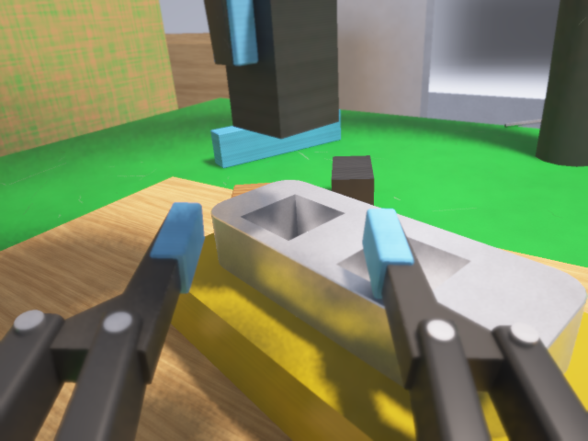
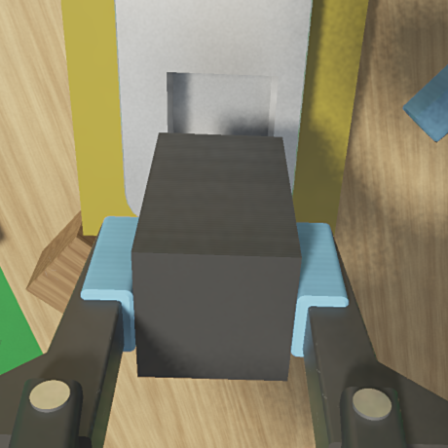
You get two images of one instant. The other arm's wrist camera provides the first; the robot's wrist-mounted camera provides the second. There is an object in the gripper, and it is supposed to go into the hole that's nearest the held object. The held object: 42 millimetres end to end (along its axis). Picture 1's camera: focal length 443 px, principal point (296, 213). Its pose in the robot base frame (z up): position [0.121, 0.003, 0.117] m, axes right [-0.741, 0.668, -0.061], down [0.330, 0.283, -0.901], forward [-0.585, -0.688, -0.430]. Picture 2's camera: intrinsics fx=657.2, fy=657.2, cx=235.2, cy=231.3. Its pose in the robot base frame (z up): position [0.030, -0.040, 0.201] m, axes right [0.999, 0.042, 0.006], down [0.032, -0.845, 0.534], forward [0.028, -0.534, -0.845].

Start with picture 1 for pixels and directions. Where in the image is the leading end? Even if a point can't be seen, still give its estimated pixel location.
(285, 124)
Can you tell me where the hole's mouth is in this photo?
(292, 214)
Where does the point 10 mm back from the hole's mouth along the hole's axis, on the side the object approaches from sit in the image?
(290, 188)
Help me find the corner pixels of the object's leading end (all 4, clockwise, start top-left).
(232, 126), (289, 112), (339, 121), (281, 139)
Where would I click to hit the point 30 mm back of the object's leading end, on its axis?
(278, 23)
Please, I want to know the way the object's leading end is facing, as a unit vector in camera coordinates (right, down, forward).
[0.06, 0.90, 0.43]
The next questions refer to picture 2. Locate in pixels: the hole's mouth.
(220, 126)
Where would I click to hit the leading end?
(219, 189)
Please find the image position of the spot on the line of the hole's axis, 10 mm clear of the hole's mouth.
(220, 143)
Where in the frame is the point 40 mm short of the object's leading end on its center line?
(214, 312)
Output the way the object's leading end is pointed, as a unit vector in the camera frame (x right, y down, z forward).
[-0.01, -0.53, 0.85]
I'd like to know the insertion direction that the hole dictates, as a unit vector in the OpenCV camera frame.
[-0.01, -0.53, 0.85]
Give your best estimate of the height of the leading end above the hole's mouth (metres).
0.0326 m
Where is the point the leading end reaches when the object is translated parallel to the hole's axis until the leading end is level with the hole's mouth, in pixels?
(221, 126)
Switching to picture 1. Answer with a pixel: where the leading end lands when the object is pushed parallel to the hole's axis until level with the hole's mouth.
(292, 214)
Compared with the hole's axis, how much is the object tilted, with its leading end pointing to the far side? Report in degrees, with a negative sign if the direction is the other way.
0
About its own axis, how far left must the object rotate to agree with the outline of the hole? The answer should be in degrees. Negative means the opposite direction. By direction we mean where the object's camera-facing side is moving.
0
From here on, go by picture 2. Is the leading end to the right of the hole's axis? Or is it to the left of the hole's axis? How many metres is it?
0.0000 m
